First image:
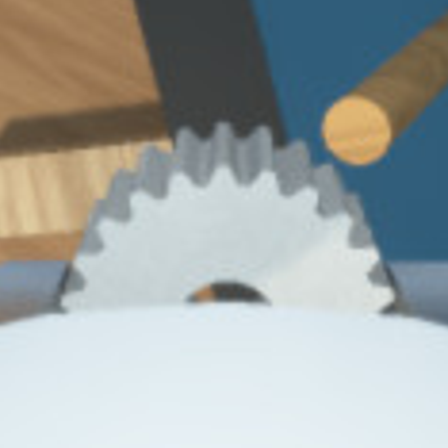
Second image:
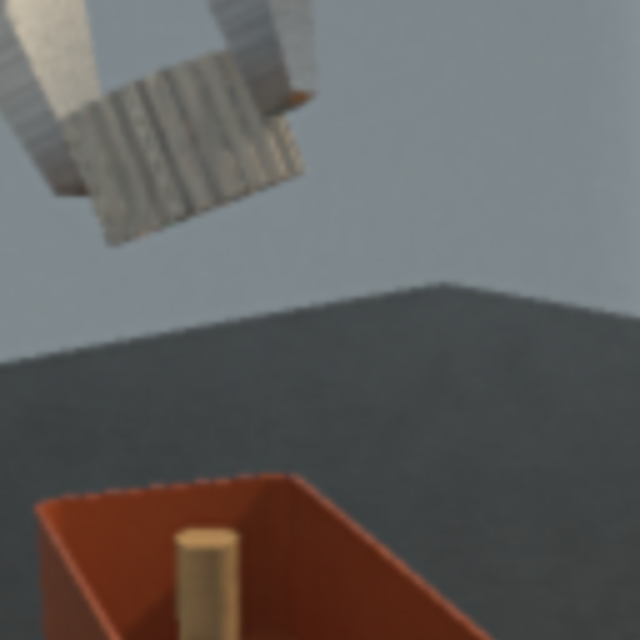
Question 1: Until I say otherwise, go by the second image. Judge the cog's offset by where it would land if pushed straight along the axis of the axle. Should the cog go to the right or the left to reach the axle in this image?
The left
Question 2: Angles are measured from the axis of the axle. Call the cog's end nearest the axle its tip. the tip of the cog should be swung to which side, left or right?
left
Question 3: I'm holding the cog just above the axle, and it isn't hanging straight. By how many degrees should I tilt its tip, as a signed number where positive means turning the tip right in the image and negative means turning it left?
-18°
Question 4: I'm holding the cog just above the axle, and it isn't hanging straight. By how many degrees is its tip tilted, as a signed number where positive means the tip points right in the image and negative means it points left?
18°
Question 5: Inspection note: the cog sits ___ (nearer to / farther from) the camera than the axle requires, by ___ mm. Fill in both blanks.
Farther from, 1.7 mm
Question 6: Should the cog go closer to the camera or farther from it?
Closer
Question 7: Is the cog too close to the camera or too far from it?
Too far
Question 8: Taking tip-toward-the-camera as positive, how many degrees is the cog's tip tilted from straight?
8 degrees
